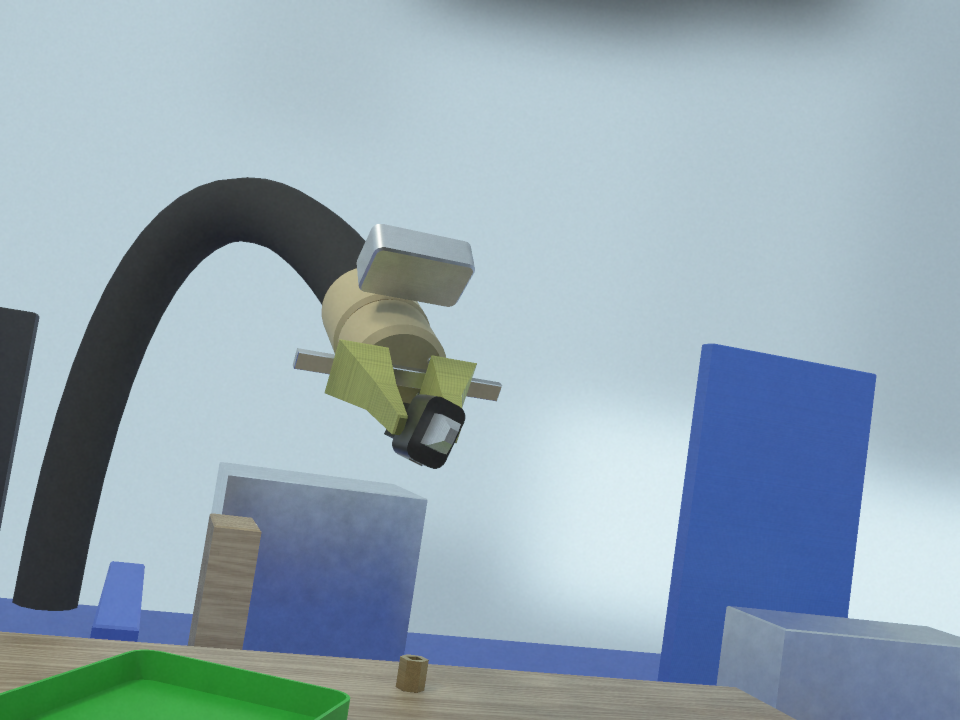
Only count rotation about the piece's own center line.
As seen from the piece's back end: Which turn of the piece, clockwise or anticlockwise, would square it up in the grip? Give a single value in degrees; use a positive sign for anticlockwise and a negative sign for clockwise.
-18
